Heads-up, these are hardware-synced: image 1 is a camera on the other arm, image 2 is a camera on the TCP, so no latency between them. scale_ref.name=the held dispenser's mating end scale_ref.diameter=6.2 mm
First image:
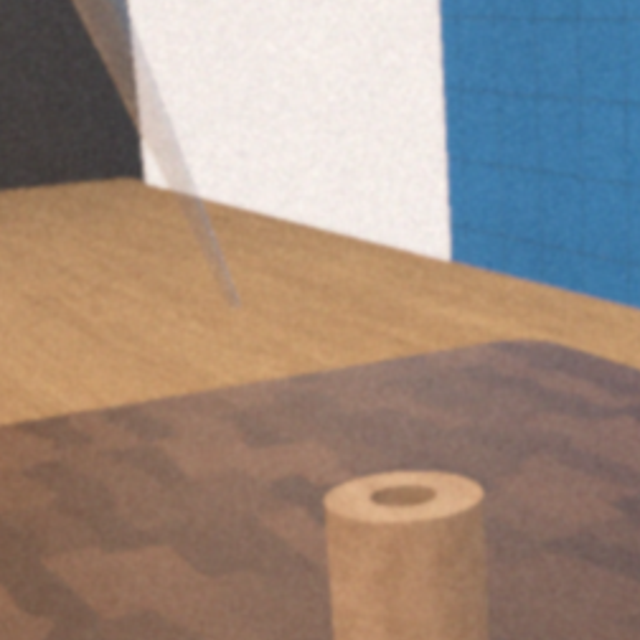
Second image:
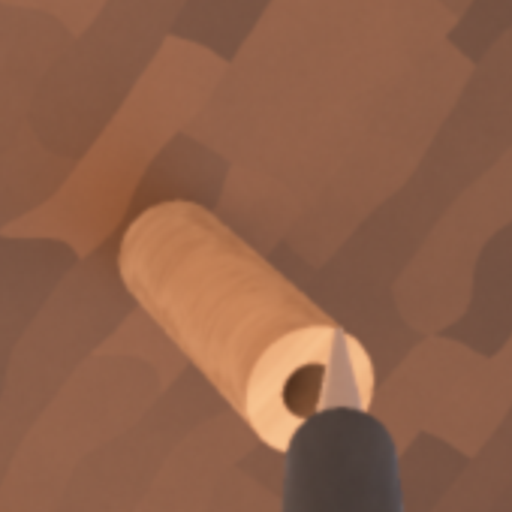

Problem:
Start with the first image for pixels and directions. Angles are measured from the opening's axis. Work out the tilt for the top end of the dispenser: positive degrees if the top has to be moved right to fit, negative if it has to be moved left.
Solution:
+16.3°
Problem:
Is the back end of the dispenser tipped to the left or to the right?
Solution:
left
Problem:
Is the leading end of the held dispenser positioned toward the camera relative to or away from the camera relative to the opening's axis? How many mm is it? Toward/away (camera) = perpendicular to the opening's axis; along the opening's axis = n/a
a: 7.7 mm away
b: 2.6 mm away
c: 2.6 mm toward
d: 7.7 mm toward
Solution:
b
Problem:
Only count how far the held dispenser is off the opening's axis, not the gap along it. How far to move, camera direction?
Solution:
2.6 mm toward the camera.
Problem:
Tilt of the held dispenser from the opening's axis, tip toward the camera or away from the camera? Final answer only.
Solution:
away
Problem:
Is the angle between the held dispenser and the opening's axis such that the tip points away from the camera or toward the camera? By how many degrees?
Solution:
away, 16.1°
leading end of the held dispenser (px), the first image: [235, 306]
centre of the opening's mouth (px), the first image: [403, 495]
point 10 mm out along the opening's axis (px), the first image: [398, 411]
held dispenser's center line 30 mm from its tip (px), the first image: [125, 58]
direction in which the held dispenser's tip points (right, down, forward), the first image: [0.29, 0.79, 0.54]
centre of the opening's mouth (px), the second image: [310, 391]
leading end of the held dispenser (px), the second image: [338, 332]
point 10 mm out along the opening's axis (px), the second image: [337, 418]
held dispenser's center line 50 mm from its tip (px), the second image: [340, 445]
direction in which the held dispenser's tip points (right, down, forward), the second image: [0.03, -0.30, 0.95]
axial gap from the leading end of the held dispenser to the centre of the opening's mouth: 22.7 mm
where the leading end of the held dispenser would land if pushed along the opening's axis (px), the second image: [273, 275]
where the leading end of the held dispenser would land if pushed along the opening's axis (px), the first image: [251, 500]
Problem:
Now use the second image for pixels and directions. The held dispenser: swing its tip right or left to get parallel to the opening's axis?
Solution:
left
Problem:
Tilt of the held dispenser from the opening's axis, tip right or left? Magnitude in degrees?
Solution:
right, 21.2°
